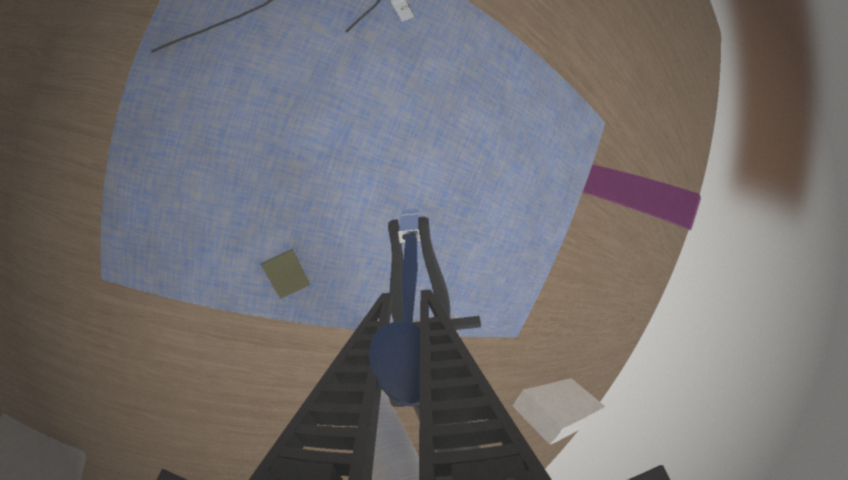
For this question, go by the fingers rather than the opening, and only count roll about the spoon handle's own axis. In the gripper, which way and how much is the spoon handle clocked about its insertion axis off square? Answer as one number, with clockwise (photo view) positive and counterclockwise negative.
26°
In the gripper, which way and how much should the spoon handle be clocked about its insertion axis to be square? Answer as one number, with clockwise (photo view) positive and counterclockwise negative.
-26°
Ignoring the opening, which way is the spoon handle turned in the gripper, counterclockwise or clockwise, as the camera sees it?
It's turned clockwise in the gripper.
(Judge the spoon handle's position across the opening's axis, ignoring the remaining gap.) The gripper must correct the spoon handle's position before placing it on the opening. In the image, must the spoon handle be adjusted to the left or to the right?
To the left
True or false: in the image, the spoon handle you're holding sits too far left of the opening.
False
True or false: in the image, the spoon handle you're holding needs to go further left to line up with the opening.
True
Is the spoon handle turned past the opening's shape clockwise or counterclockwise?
clockwise
